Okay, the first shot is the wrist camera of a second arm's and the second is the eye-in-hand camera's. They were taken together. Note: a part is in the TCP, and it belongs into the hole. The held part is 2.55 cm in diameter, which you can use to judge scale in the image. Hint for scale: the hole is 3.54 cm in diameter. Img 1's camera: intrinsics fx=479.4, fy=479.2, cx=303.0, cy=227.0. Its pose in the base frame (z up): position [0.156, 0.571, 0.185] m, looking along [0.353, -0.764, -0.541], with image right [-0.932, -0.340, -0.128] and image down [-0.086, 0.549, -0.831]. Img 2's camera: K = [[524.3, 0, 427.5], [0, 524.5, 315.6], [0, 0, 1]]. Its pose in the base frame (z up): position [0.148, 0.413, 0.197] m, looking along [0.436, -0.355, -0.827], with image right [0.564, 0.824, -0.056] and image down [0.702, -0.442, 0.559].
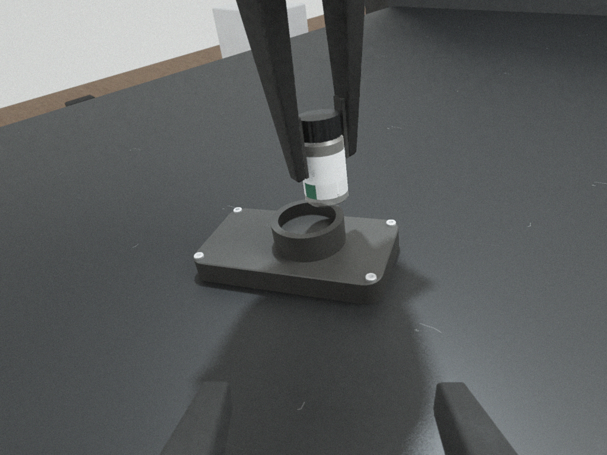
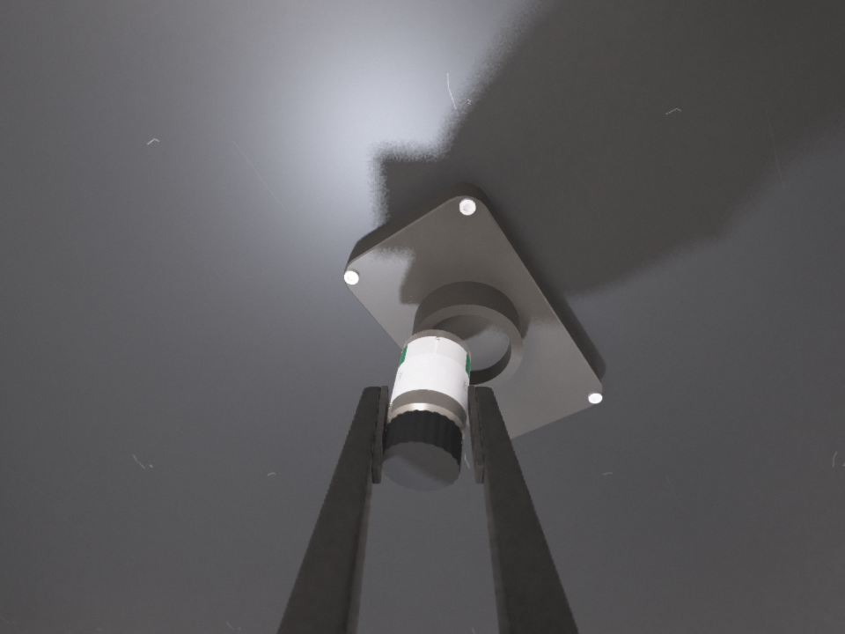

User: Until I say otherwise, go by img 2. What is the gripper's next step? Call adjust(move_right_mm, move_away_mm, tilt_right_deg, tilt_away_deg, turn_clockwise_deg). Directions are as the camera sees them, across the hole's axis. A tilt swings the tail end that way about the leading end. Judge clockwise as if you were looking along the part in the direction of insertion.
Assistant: adjust(11.3, 7.3, 3, -5, 0)
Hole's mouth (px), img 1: [306, 217]
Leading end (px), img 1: [327, 199]
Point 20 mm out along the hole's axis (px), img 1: [302, 188]
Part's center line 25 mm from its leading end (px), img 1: [322, 159]
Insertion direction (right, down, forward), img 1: [0.13, 0.83, 0.54]
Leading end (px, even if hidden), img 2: [437, 352]
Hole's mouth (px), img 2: [466, 351]
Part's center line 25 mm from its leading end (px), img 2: [429, 402]
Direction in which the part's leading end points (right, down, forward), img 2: [0.12, -0.62, 0.78]
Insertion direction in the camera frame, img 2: [0.06, -0.56, 0.83]
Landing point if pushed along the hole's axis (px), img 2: [438, 335]
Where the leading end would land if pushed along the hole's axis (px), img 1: [328, 214]
